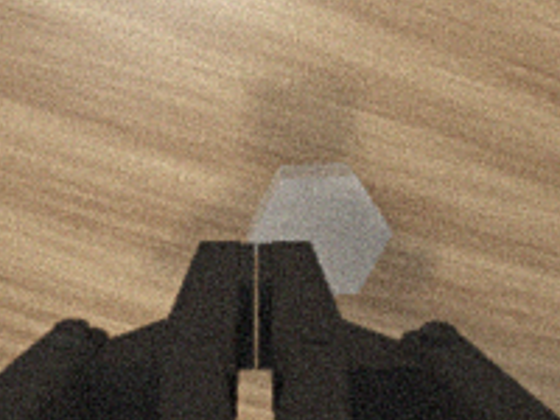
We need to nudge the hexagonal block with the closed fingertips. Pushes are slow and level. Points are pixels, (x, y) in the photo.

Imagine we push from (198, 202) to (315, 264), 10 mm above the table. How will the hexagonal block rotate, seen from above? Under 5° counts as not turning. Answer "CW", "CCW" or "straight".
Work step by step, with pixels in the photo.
In the photo, it goes mostly right.
The center of mass is at (318, 229).
The push's line passes below the center of mass.
Pushing right, below the center of mass, turns it counterclockwise.
Answer: CCW
